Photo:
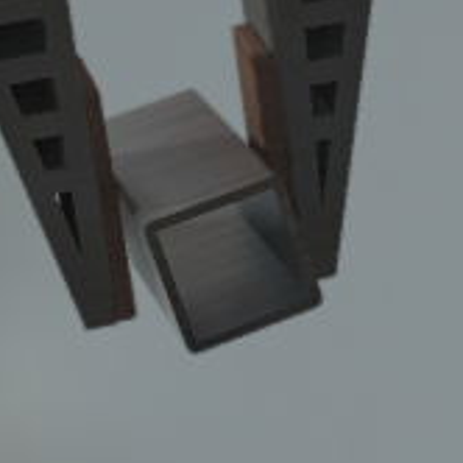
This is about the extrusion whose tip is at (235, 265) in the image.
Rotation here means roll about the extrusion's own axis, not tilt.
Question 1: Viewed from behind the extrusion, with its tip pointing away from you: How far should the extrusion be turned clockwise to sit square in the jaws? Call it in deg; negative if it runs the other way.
-9
